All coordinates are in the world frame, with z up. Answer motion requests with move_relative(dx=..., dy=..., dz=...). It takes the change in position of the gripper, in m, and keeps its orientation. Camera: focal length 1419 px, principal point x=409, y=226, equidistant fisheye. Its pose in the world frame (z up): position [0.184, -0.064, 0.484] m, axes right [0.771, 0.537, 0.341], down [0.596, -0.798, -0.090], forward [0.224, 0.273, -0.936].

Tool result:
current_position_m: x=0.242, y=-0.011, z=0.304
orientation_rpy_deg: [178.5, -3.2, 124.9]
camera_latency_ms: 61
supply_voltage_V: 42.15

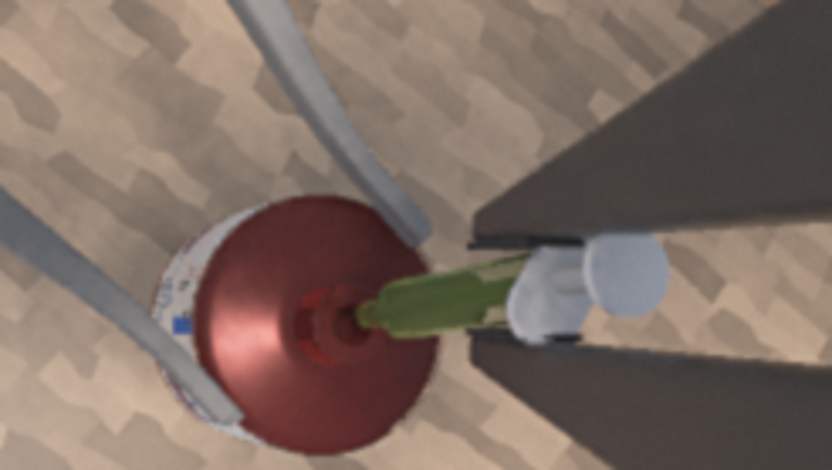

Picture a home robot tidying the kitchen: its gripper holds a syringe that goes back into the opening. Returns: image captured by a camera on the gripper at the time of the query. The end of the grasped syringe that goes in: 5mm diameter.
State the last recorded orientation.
[178.5, -3.2, 124.9]
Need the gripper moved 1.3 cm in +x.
move_relative(dx=0.013, dy=0.000, dz=0.000)
